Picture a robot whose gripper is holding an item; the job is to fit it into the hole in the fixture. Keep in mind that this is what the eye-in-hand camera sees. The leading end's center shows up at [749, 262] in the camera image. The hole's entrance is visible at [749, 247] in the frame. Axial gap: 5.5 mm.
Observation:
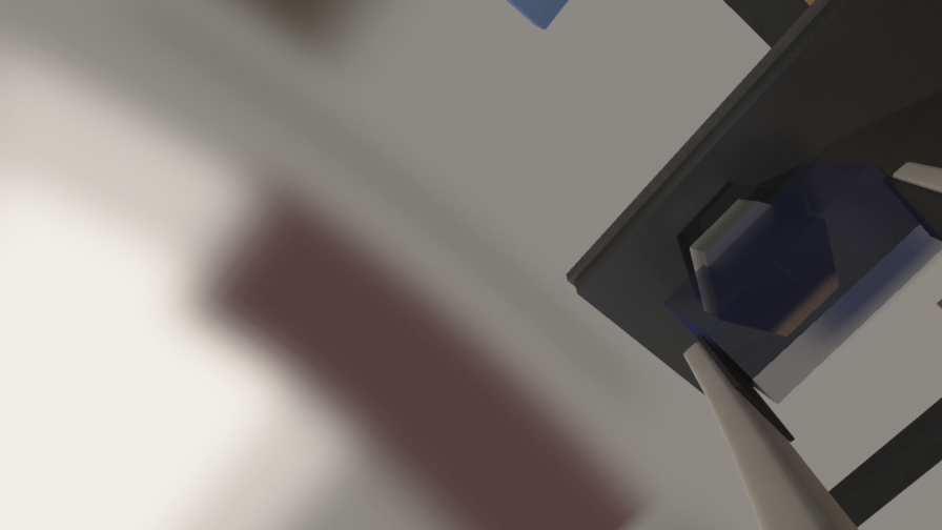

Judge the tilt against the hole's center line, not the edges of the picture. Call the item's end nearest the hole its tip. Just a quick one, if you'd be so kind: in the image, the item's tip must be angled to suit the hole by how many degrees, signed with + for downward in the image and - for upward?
-10°
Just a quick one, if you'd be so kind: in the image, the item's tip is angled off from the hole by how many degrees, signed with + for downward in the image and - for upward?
+10°
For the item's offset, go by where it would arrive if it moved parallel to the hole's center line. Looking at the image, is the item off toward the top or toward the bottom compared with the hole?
It's off toward the bottom of the image.
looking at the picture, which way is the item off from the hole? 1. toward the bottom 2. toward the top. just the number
1
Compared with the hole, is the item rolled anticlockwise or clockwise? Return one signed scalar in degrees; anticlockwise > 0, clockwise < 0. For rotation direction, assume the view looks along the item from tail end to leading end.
-5
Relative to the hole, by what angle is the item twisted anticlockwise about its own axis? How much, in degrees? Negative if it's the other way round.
-5
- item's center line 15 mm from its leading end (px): [786, 274]
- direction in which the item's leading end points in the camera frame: [-0.03, -0.14, 0.99]
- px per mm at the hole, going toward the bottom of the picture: 4.7
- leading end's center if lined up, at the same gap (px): [758, 255]
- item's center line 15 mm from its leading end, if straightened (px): [777, 288]
